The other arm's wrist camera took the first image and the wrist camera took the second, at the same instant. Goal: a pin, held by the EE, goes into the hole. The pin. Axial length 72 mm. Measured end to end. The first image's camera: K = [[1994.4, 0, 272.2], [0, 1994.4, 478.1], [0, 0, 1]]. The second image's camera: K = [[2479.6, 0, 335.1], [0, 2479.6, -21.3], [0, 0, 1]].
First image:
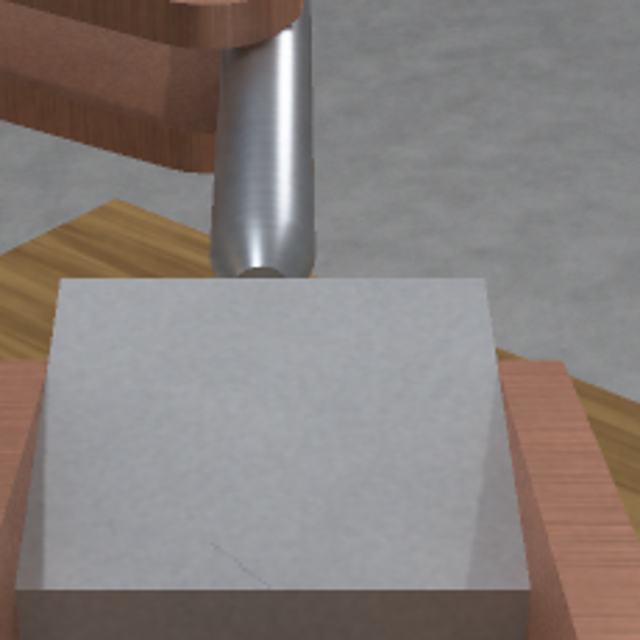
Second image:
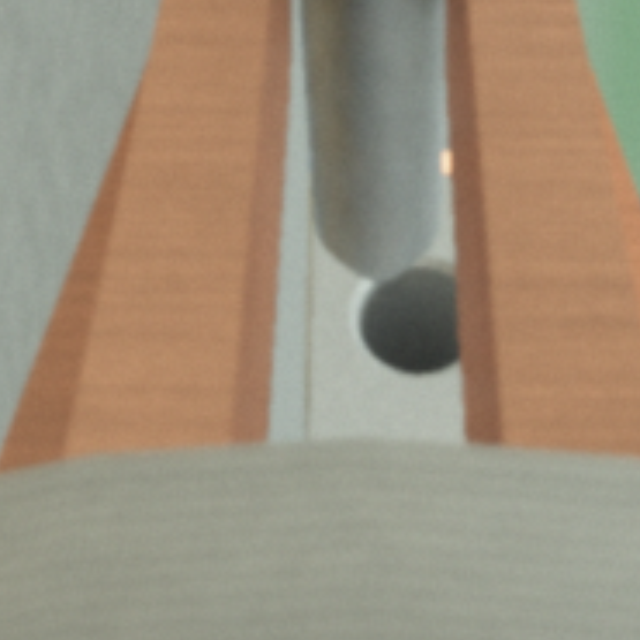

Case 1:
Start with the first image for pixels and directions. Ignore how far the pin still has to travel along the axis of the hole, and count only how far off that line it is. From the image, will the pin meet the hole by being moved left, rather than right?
No
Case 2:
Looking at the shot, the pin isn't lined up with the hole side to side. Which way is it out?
Left
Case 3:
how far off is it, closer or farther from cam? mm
farther, 3.3 mm
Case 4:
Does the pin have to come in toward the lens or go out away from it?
in
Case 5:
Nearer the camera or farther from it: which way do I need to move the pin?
Nearer the camera.
